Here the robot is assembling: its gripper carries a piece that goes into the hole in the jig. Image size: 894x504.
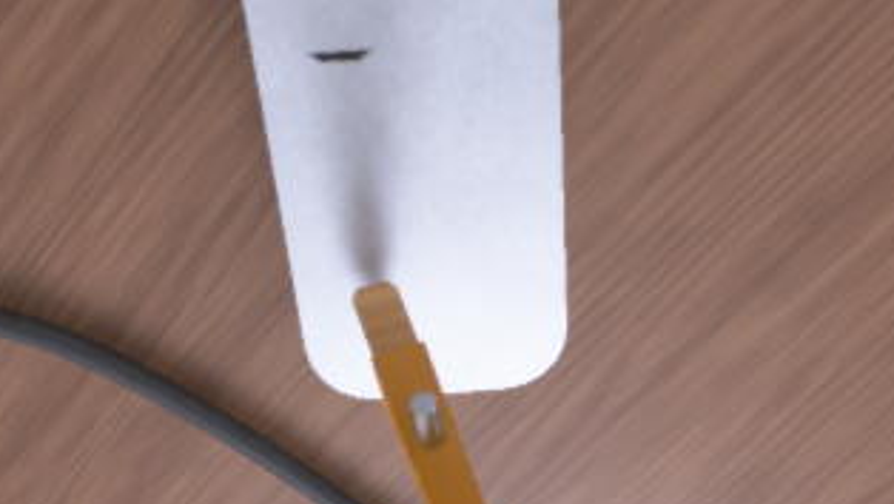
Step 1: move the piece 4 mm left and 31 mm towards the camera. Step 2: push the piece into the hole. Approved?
No. Tilt the piece's back end 13.2° left and 10.2° towards the camera, pivoting on its leading end. Roll it 6.4° clockwise, as seen from its back end. Then make that move, and guide it straight in.
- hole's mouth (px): (338,57)
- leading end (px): (371,285)
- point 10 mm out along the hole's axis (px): (338,90)
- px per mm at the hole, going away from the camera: 8.1
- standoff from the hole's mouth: 0 mm
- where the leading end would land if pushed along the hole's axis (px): (370,284)
